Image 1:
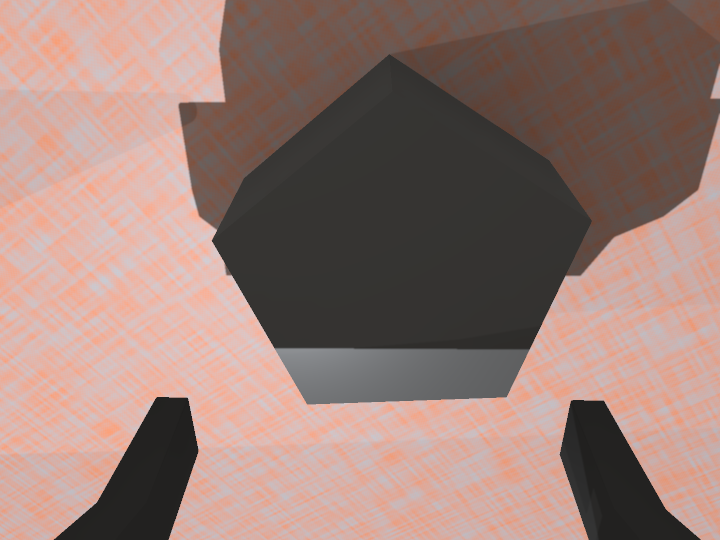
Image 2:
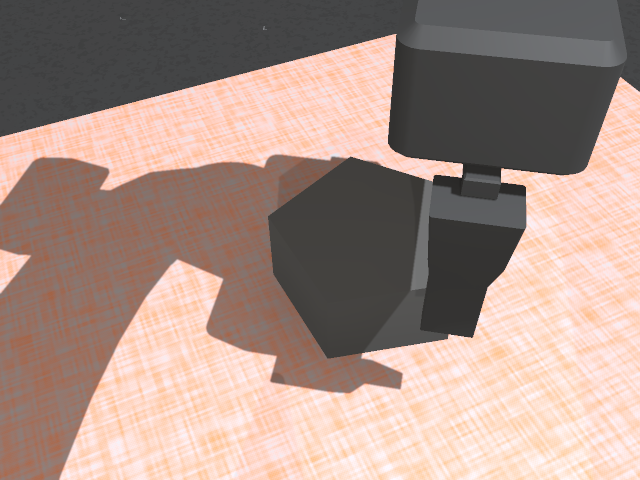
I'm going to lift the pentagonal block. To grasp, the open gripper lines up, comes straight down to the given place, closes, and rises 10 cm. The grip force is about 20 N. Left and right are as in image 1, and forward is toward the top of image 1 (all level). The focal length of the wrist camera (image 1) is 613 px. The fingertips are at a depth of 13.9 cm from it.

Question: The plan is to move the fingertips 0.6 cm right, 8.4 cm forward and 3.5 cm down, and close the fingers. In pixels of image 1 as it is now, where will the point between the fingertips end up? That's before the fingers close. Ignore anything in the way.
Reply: (410, 8)

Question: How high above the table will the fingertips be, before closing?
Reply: 1.3 cm

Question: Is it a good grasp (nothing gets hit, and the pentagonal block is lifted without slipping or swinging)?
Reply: No
